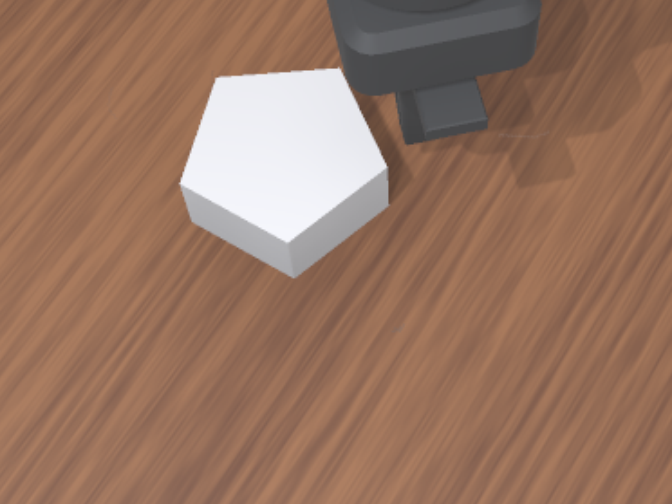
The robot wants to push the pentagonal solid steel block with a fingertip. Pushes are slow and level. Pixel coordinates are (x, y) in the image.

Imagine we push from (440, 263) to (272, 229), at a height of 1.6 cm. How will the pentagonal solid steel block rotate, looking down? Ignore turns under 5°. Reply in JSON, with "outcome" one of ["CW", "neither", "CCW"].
{"outcome": "CW"}

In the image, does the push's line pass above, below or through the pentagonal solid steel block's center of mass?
Below it

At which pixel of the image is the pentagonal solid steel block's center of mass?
(285, 166)
